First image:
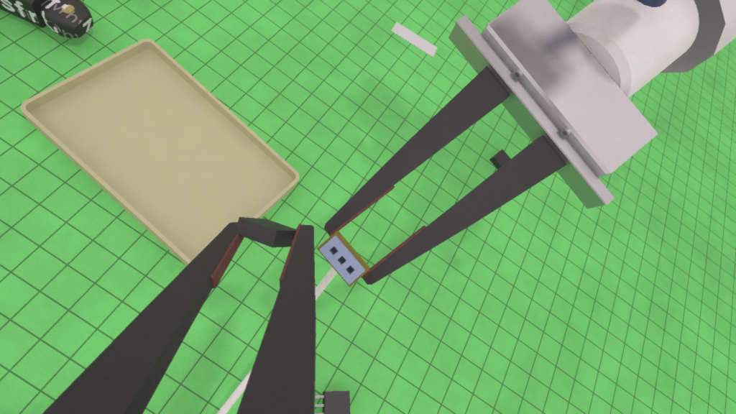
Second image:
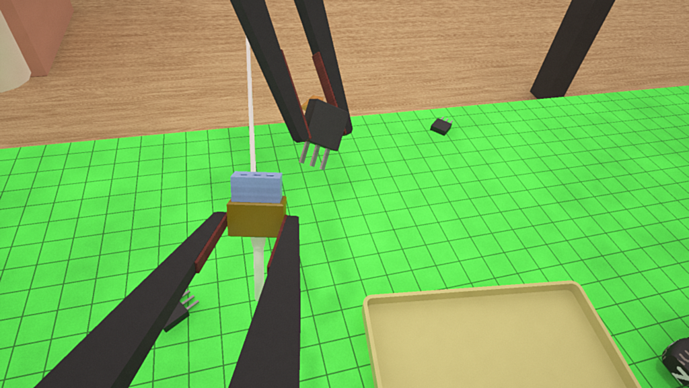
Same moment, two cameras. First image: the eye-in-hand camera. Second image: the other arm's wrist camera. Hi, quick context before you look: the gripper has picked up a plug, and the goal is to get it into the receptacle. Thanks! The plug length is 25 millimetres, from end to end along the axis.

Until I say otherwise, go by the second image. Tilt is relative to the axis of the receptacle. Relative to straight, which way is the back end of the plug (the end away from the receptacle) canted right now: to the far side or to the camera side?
Far side
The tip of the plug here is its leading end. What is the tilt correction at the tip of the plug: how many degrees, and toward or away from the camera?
15° away from the camera
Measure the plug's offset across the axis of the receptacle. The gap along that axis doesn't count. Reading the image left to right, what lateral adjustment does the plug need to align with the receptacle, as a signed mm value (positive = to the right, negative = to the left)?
-21 mm
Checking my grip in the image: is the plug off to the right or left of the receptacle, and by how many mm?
Right, 21 mm
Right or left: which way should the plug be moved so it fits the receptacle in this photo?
left
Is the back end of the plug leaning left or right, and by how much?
Right, 16°
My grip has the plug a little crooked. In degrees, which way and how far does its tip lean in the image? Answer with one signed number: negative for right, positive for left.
16°
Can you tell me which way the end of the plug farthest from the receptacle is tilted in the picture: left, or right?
Right
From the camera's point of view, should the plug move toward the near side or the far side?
Toward the near side.
